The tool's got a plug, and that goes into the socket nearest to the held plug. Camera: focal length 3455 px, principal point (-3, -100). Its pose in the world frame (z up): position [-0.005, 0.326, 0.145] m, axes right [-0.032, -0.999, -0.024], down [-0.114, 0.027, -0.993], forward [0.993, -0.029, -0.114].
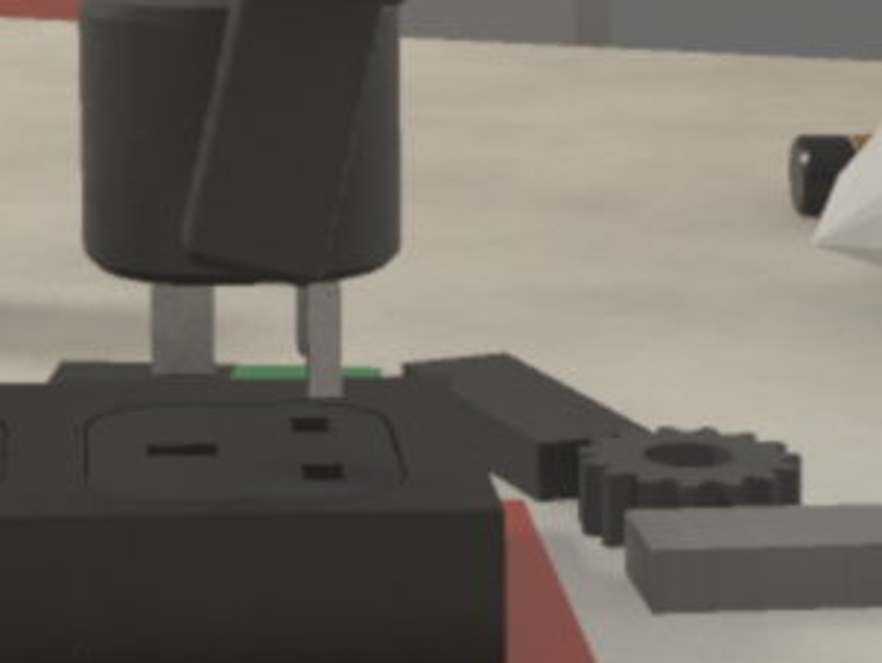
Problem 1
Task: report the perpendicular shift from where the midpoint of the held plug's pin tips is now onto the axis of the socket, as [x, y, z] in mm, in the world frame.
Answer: [0.1, 0.3, 0.0]

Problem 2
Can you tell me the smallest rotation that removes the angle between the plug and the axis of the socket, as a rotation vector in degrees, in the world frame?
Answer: [0, 0, 0]

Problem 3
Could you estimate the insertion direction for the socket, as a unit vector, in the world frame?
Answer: [0.00, 0.00, -1.00]

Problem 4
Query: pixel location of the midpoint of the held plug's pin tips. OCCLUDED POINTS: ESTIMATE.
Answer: (242, 373)

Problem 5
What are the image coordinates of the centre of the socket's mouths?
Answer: (241, 449)

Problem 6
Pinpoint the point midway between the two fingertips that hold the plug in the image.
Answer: (238, 225)

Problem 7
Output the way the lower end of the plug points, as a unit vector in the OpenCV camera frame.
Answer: [0.02, 0.99, 0.11]

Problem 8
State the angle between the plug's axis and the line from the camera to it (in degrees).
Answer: 76

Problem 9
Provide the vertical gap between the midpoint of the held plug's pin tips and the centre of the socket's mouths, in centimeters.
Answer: 0.99

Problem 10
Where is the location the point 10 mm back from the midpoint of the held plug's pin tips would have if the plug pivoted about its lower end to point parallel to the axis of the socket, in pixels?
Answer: (241, 295)

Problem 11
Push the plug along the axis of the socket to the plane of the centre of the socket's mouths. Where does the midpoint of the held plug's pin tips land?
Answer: (243, 449)
